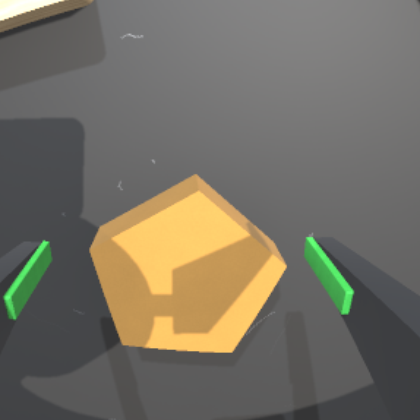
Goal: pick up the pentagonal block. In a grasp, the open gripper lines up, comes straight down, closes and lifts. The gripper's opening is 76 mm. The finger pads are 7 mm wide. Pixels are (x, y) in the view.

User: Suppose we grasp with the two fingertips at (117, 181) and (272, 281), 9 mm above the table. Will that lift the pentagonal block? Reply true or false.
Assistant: true
